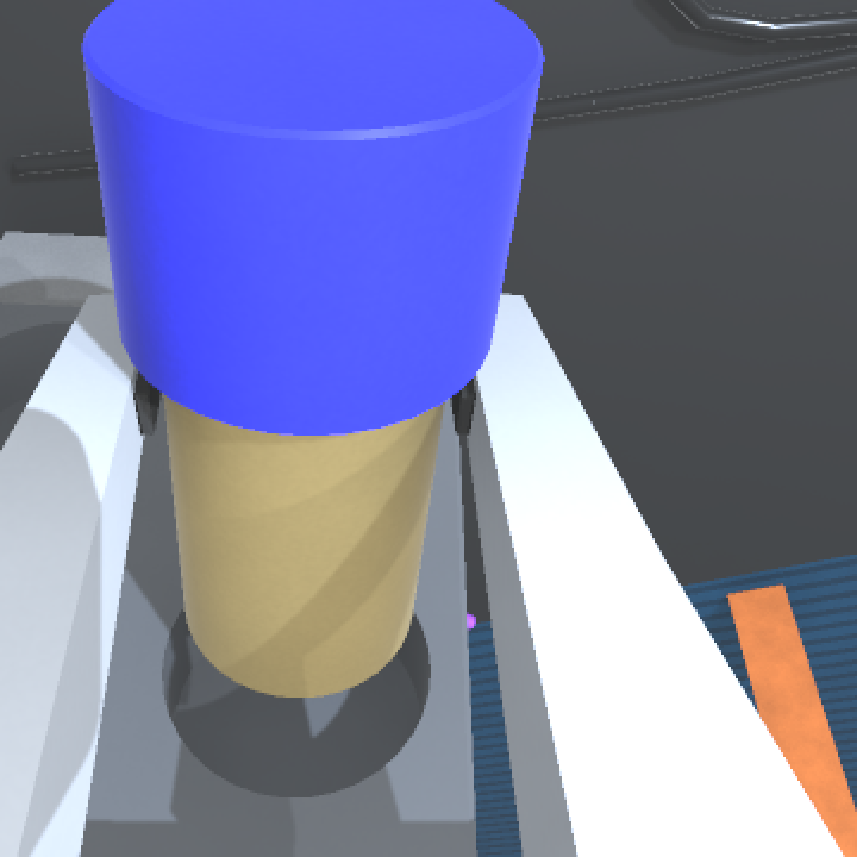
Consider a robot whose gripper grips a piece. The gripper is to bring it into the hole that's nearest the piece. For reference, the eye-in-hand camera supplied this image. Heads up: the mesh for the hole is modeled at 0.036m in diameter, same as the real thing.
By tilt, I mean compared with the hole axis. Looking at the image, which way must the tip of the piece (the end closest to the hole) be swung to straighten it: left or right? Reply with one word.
right

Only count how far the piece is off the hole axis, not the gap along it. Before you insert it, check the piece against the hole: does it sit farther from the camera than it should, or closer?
Farther

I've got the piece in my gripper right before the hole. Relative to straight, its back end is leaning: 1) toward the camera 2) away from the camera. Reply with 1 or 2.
2

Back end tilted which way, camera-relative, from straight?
Away from the camera.
